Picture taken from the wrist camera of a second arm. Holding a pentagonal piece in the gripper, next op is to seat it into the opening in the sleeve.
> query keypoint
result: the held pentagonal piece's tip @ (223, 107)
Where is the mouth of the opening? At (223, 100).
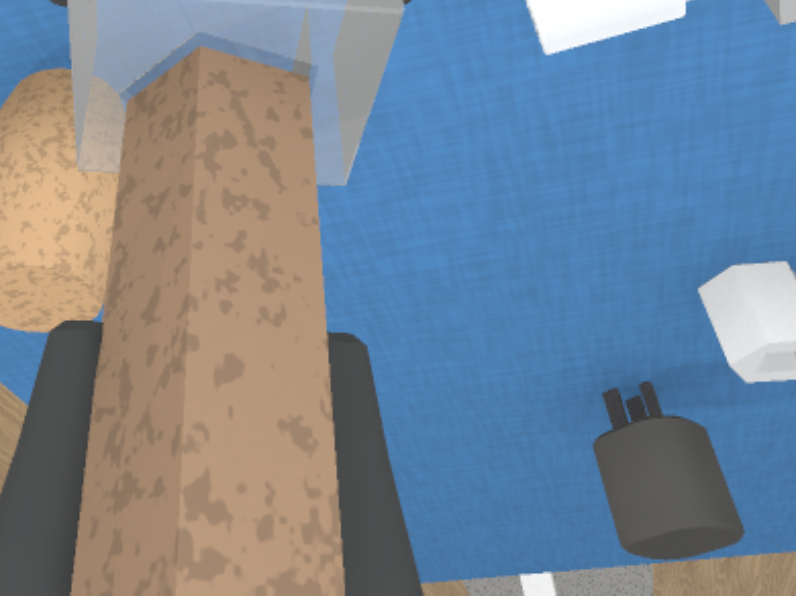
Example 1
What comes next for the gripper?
It's lined up and straight, so slide it straight in.
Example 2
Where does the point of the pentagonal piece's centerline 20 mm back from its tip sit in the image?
(220, 261)
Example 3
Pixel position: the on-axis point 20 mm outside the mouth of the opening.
(220, 252)
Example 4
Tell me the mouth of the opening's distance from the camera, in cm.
10.7 cm
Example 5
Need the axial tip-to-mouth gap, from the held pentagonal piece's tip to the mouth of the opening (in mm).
1.0
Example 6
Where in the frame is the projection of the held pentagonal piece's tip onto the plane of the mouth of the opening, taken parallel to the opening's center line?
(223, 100)
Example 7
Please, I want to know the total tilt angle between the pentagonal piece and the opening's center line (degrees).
0
